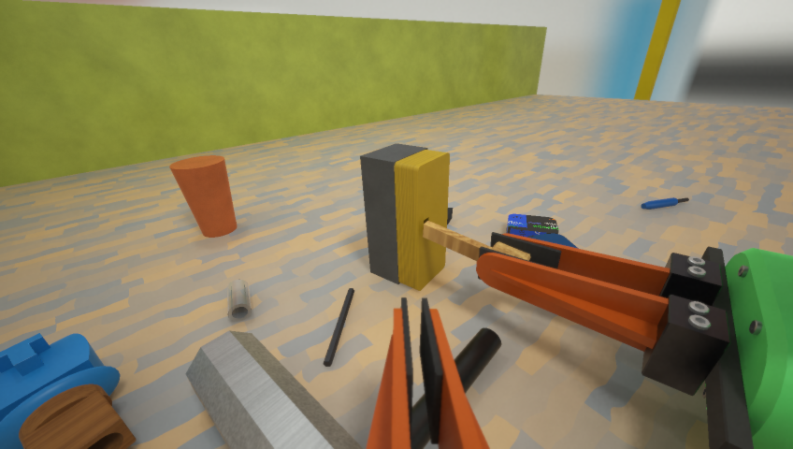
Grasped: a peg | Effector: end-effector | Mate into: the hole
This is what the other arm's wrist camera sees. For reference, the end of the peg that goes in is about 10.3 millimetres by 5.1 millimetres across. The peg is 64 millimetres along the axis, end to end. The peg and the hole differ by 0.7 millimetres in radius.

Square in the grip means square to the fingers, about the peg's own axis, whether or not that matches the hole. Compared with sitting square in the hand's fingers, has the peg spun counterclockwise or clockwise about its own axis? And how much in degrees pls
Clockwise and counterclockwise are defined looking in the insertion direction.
Unclear from this view: probably between 14.0° clockwise and 16.0° counterclockwise. I'd look again from closer, or from another side.

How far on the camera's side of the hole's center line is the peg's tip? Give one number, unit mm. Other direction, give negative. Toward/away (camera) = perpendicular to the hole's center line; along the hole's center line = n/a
2

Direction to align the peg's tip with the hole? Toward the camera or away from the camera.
away

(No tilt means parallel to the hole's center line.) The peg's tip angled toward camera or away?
toward

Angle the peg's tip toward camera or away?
away

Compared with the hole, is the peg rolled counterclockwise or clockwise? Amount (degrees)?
Can't tell exactly from this view: probably between 21.0° clockwise and 9.0° counterclockwise. A closer look or another angle would help.

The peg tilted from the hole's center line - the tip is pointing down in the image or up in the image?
up

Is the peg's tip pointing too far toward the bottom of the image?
No
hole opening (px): [426, 226]
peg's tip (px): [425, 228]
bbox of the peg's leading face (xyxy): [422, 220, 427, 236]
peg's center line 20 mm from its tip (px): [452, 240]
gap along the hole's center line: 1 mm
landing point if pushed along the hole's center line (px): [424, 228]
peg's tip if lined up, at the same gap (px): [427, 226]
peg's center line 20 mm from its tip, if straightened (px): [452, 237]
